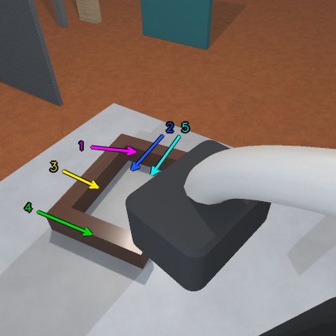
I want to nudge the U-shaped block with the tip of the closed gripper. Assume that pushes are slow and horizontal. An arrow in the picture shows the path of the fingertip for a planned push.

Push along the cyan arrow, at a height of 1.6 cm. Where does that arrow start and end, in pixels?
From (179, 136) to (152, 174)

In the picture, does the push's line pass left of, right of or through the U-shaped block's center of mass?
Right of it

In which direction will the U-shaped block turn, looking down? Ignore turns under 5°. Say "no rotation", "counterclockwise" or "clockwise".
clockwise
